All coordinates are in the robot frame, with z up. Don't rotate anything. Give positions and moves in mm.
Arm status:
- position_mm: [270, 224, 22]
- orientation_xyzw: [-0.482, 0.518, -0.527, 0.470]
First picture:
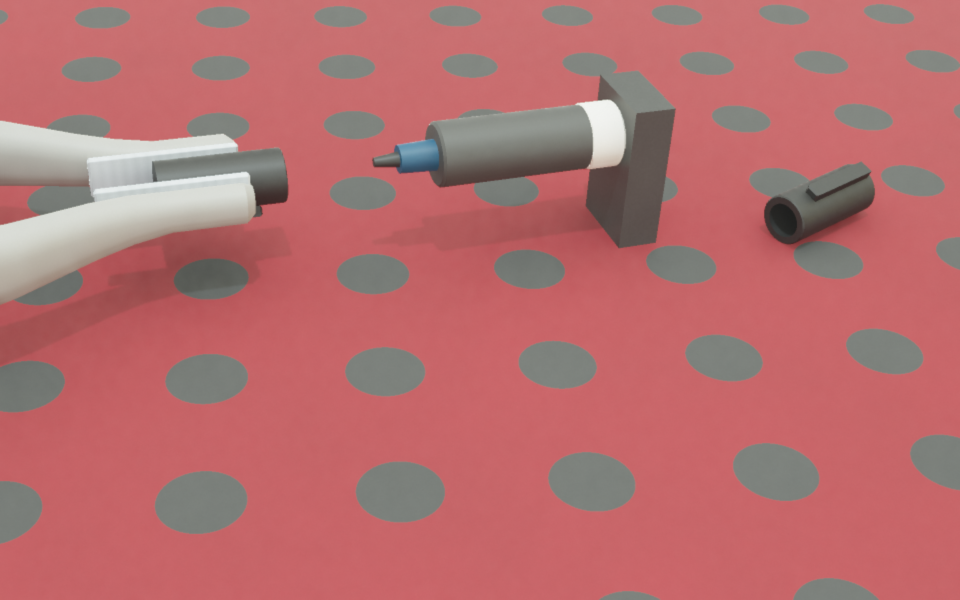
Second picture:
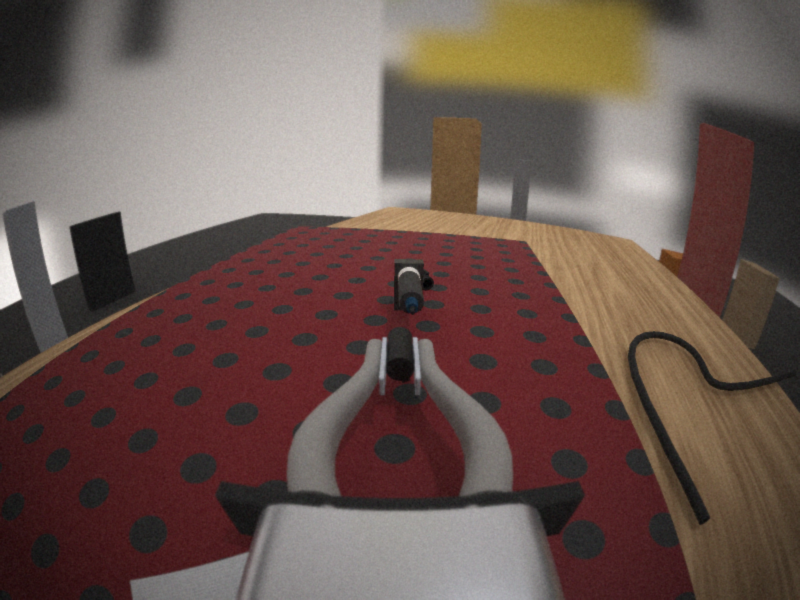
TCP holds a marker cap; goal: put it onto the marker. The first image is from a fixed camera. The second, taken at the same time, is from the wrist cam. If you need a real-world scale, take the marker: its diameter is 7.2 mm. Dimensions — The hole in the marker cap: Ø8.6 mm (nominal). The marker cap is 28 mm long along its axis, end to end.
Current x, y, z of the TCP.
[270, 224, 22]
